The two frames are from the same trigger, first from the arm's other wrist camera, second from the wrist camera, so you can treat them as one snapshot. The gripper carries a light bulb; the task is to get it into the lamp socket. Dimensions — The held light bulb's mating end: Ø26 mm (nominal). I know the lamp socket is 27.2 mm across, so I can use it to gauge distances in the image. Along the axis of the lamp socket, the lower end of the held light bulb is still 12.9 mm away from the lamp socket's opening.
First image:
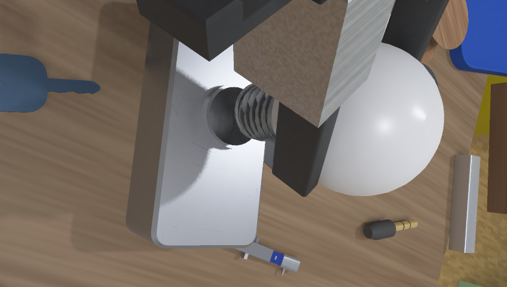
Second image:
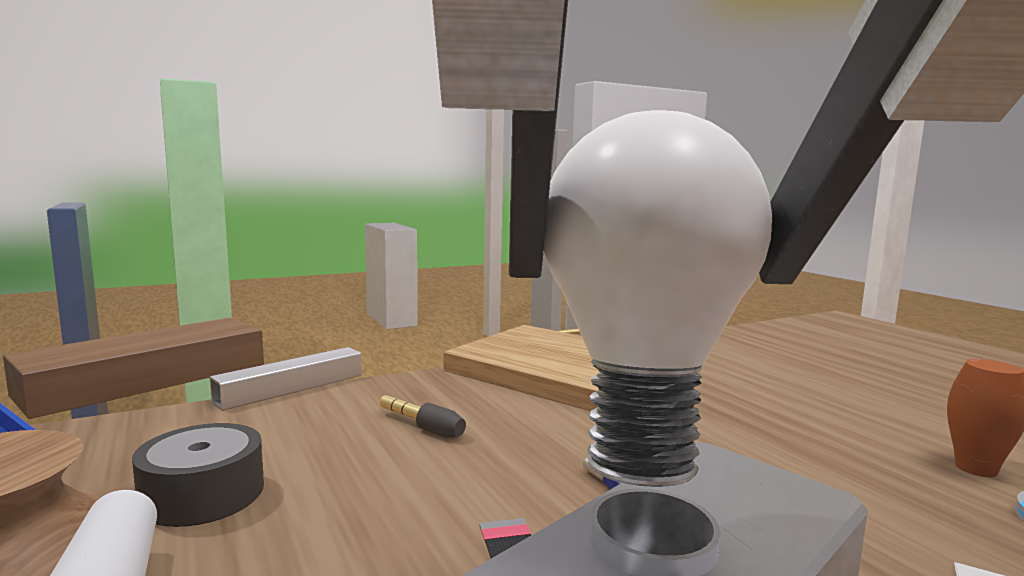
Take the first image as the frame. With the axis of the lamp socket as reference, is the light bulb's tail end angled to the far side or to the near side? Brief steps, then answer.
Leading end at [257, 110]
50 mm back along its center line: [344, 118]
If it were straight, that would be at [336, 99]
The difference has a component of 6.5 px to the far side
At about 2.12 px/mm, that's 6.5 / 2.12 = 3.1 mm
Its tail end leans asin(3.1 / 50) = 4° that way, so its leading end points to the near side
So: far side
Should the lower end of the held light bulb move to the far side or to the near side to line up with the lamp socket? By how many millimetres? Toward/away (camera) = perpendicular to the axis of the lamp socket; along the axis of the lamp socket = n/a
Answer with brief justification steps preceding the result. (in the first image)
The first image: leading end at [257, 110], lamp socket at [235, 116]
The second image: leading end at [641, 468], lamp socket at [654, 520]
Let g be the gap along the axis, d the offset away from the first image's camera, and s the offset downward in the first image
s ≈ -1.1 mm
In the first image it looks 9.7 mm out along the axis: 0.51 g + 0.86 d = 9.7
In the second image it looks 11.1 mm out along the axis: 0.86 g + 0.12 d + 0.49 s = 11.1
Solving: g = 13.0 mm, d = 3.5 mm
So: near side, 3.5 mm
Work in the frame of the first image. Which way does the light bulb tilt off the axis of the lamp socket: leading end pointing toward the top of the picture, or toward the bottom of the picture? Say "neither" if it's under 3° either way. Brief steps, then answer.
Leading end at [257, 110]
50 mm back along its center line: [344, 118]
If it were straight, that would be at [336, 99]
The difference has a component of 19.1 px toward the bottom of the picture
At about 2.91 px/mm, that's 19.1 / 2.91 = 6.6 mm
Its tail end leans asin(6.6 / 50) = 8° that way, so its leading end points toward the top of the picture
So: up
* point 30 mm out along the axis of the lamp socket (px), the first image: [273, 111]
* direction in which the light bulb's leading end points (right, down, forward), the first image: [-0.60, -0.11, 0.79]
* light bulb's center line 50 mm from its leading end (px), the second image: [650, 255]
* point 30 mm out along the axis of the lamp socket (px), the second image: [662, 401]
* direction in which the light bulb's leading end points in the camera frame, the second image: [-0.03, 1.00, 0.05]
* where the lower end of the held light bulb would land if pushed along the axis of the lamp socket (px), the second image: [638, 518]
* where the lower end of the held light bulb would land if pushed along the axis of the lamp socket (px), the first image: [241, 113]
